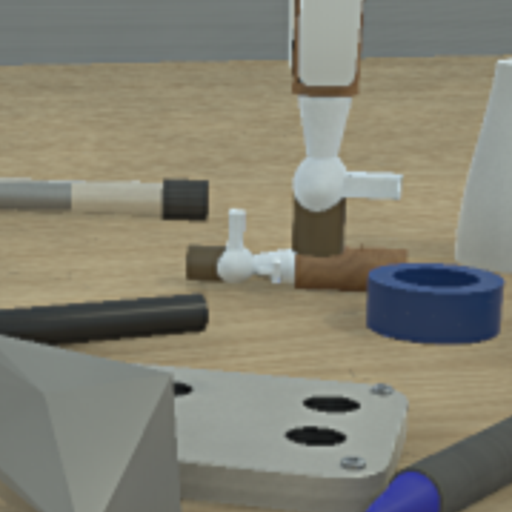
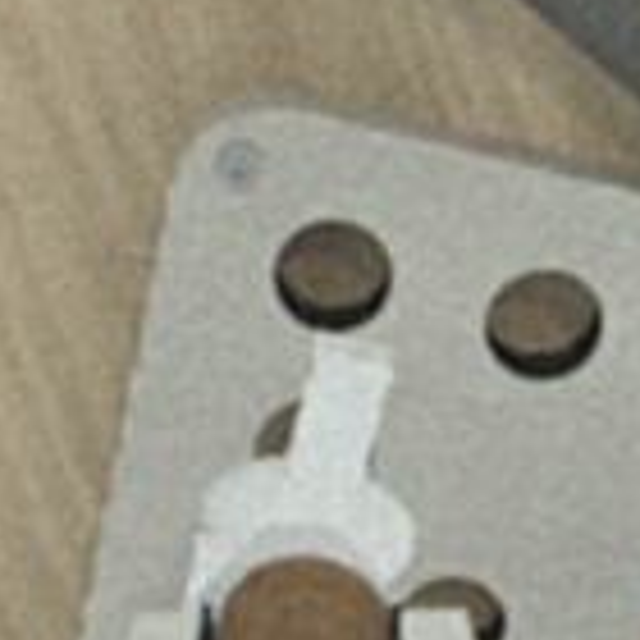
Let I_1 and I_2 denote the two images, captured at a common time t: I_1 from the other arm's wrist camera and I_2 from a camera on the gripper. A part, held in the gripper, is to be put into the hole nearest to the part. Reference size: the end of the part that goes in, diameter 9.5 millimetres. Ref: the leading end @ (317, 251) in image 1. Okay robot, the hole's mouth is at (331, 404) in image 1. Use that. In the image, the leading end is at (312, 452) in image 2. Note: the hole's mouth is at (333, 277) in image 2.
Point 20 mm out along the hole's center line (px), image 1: (337, 300)
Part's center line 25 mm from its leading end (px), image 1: (324, 114)
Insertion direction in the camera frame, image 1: [-0.01, 0.96, 0.29]
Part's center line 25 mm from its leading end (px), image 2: (305, 606)
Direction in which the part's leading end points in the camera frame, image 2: [0.02, -0.52, 0.86]
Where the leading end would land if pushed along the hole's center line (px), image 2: (319, 318)
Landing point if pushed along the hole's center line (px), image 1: (309, 401)
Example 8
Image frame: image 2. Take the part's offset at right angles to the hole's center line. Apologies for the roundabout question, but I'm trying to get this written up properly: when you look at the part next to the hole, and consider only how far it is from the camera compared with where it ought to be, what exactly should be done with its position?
Move it closer to the camera
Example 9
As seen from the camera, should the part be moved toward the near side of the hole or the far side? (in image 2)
near
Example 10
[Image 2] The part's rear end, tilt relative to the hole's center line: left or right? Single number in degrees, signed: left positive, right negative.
0.0
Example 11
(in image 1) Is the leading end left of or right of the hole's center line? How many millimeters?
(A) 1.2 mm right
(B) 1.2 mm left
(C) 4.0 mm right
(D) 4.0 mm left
D
